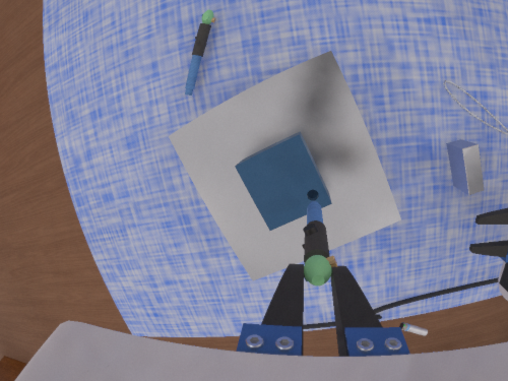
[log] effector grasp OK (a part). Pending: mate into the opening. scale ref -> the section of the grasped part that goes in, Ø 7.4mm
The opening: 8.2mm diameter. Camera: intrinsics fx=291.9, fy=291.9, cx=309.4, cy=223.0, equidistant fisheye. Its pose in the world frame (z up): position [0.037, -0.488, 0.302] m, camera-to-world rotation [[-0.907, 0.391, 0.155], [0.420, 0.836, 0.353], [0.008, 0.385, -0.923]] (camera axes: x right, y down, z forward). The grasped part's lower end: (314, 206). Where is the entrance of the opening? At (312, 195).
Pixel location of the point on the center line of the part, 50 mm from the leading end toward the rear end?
(315, 238)
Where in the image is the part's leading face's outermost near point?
(313, 200)
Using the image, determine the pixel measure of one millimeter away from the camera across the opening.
1.4
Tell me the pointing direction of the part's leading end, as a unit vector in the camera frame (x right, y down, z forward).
[0.00, -0.38, 0.92]
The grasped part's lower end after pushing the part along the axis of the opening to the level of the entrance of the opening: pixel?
(313, 200)
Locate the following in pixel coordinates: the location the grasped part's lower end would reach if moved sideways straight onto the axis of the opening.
(313, 200)
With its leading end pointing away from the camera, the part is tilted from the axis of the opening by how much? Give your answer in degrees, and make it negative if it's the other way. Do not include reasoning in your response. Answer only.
0.1
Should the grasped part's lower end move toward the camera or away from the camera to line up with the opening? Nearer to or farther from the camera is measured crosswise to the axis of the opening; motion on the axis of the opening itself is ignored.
Toward
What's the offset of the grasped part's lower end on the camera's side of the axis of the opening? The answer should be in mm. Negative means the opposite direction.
-4.0
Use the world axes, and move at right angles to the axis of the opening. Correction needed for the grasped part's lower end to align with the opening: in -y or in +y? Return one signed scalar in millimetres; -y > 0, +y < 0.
3.8
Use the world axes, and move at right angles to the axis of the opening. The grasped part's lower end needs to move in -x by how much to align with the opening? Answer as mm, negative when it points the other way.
1.0
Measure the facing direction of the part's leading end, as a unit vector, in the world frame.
[0.00, 0.00, -1.00]
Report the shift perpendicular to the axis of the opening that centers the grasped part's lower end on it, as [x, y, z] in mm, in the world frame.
[-1.0, -3.8, 0.0]
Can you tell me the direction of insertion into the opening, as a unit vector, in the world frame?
[0.00, 0.00, -1.00]
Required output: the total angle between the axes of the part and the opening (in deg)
0.2°
